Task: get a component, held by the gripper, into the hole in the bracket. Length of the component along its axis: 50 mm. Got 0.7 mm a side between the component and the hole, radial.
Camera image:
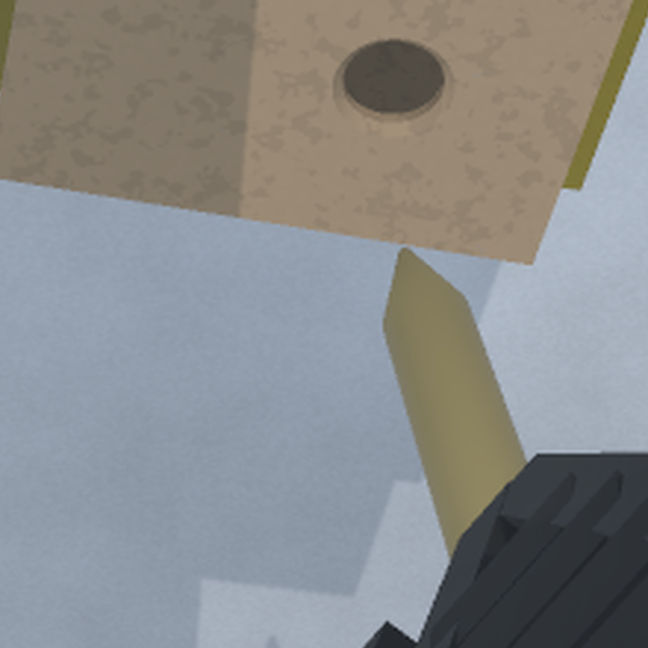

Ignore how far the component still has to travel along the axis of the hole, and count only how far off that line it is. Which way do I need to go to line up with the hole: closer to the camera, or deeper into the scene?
Closer to the camera.
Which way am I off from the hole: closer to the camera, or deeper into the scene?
Deeper into the scene.
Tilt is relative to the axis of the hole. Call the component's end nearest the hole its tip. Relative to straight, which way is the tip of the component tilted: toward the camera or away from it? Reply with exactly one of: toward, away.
away
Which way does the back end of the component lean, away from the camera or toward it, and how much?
Toward the camera, 11 degrees.
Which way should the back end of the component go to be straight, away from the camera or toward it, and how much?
Away from the camera, 11 degrees.
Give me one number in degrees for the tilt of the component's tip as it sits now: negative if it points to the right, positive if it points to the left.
+8°
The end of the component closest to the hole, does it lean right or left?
It leans left.
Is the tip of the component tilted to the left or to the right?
The tip is tilted to the left.
